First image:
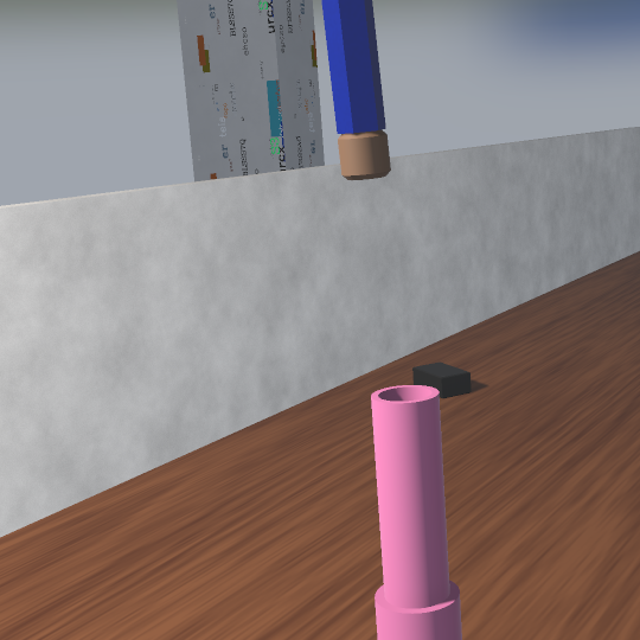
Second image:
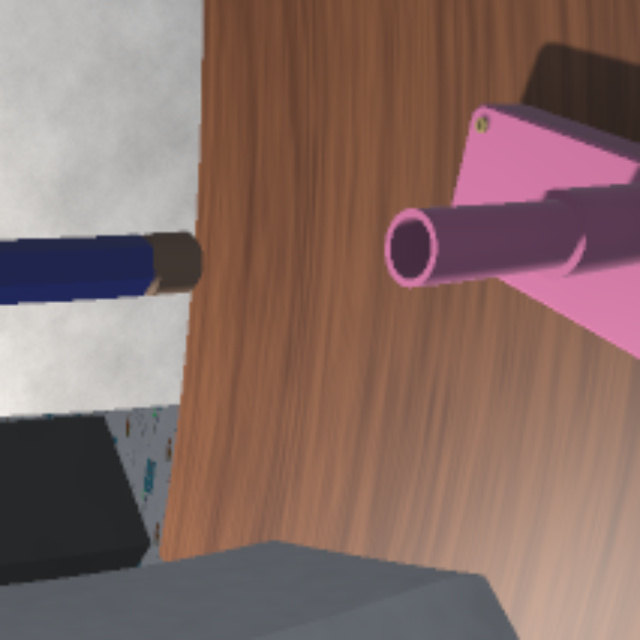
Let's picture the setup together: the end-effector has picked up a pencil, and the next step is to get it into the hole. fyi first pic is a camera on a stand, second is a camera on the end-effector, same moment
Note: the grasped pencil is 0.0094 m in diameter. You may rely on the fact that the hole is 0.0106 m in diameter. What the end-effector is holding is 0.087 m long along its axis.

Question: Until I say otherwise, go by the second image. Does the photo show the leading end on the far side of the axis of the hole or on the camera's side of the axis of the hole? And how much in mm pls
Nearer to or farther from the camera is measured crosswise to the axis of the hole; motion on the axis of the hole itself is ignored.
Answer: 5.1 mm to the far side
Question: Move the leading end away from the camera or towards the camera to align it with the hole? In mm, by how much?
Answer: 5.1 mm towards
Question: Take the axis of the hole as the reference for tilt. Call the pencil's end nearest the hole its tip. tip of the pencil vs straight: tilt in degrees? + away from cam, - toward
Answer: -2°
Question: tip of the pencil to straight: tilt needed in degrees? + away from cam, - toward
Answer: +2°
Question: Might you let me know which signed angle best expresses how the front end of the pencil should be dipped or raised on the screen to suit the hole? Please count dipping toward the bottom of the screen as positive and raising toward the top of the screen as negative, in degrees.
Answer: +2°
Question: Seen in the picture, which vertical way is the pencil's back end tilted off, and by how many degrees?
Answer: Down, 2°
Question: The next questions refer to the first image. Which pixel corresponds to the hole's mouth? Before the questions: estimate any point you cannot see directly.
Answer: (405, 393)
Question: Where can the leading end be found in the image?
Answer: (367, 177)
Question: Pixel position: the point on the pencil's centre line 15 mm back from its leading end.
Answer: (357, 97)
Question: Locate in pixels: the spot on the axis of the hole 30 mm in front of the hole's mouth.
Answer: (395, 241)
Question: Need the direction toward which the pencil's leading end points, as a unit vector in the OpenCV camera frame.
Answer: [0.10, 0.97, 0.22]
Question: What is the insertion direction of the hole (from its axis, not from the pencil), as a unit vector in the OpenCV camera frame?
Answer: [0.05, 0.98, 0.20]
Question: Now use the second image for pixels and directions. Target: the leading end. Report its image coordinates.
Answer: (191, 261)
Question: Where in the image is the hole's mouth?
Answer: (410, 248)
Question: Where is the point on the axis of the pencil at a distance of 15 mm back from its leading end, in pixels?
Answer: (103, 267)
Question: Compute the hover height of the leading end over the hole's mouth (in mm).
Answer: 42.1
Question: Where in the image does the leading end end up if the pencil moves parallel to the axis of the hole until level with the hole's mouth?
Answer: (390, 250)
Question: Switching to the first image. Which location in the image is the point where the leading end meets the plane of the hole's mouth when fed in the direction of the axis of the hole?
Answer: (381, 392)
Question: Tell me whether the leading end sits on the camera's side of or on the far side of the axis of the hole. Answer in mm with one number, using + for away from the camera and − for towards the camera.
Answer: +2.0
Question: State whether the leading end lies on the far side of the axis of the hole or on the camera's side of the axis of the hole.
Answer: far side
